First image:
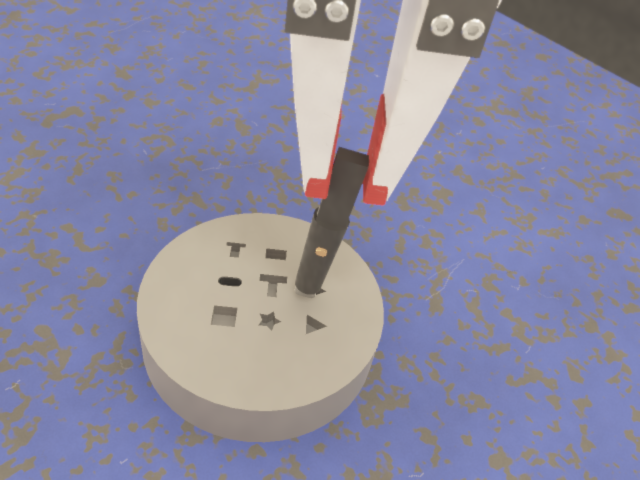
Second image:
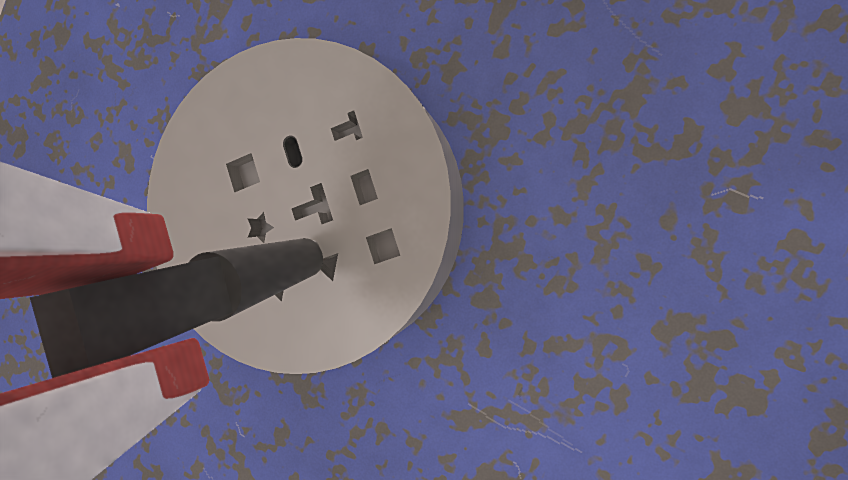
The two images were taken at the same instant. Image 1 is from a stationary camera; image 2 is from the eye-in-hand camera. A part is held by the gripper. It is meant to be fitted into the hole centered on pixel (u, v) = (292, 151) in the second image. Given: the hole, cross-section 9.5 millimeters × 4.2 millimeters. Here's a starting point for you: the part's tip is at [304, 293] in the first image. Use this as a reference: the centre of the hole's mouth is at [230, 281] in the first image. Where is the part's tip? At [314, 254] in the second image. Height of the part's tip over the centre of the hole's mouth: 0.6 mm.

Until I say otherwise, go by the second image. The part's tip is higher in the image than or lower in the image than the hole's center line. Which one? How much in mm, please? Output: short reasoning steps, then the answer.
Tip at [314, 254], hole at [292, 151]
Gap along the axis ≈ 0.6 mm
Pushed straight in, it lands at [315, 254]
Its miss has a component of 97.8 px toward the bottom of the picture
Scale that way ≈ 3.29 px/mm
Offset = 97.8 / 3.29 = 29.7 mm
=> 29.7 mm lower
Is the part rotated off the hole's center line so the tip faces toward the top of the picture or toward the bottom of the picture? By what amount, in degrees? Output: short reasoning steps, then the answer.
Tip at [314, 254]
50 mm back along its center line: [200, 290]
If it were straight, that would be at [192, 263]
The difference has a component of 25.4 px toward the bottom of the picture
At about 5.19 px/mm, that's 25.4 / 5.19 = 4.9 mm
Its tail end leans asin(4.9 / 50) = 6° that way, so its tip points toward the top of the picture
=> 6 degrees up
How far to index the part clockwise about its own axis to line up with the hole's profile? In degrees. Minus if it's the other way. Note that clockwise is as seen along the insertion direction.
-7
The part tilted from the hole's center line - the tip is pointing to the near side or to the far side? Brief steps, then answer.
Tip at [314, 254]
50 mm back along its center line: [200, 290]
If it were straight, that would be at [192, 263]
The difference has a component of 11.2 px to the near side
At about 4.5 px/mm, that's 11.2 / 4.5 = 2.5 mm
Its tail end leans asin(2.5 / 50) = 3° that way, so its tip points to the far side
=> Far side
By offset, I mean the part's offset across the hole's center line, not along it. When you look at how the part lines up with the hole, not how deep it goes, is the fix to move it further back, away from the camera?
Yes
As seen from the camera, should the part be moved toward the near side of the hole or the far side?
far
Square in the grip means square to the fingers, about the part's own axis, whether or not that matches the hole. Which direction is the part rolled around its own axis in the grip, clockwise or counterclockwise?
Clockwise
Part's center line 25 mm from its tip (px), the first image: [318, 255]
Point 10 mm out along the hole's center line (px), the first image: [230, 266]
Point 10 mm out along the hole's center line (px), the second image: [274, 144]
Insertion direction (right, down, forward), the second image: [0.23, 0.00, 0.97]
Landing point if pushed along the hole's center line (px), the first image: [304, 294]
